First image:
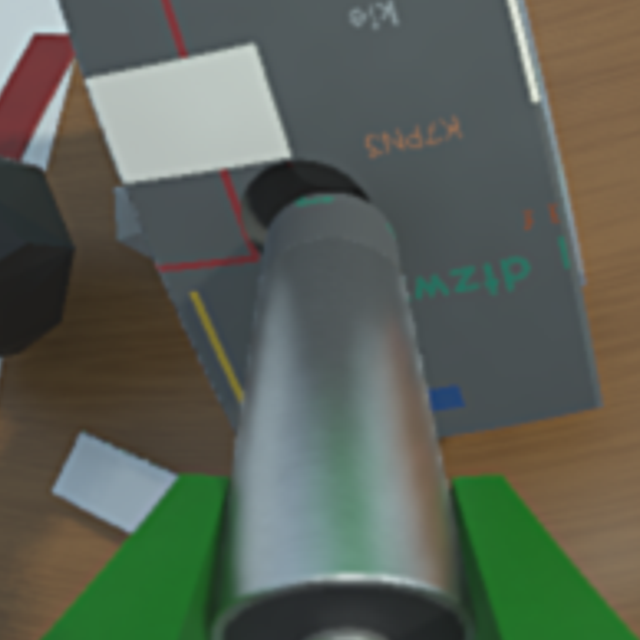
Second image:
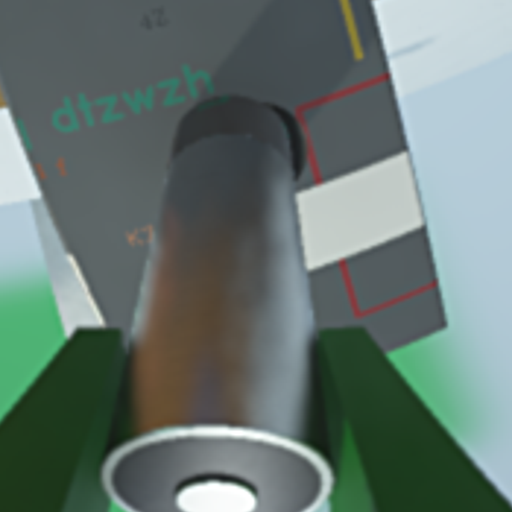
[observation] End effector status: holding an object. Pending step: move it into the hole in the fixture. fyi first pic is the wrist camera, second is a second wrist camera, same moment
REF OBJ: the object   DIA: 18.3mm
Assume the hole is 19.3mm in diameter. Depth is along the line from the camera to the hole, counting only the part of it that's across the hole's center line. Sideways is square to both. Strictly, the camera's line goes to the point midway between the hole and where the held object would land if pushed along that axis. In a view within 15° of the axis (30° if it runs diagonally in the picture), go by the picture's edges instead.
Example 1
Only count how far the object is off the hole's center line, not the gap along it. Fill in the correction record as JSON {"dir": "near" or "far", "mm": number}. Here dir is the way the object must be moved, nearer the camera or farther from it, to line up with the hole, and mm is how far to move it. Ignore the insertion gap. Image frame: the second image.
{"dir": "far", "mm": 4.3}

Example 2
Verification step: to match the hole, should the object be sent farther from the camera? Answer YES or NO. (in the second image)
YES

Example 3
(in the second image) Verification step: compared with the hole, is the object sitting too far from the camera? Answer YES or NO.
NO

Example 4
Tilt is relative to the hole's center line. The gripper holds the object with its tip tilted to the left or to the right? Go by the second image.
The tip is tilted to the right.

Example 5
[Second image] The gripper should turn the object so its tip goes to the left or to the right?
So the tip goes to the left.

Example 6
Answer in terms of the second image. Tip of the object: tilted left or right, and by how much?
Right by 10°

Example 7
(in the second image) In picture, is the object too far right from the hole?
No

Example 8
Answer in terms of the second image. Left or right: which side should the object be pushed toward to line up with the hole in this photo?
right

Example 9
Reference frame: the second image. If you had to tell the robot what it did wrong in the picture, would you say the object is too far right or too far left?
I'd say it's too far left.
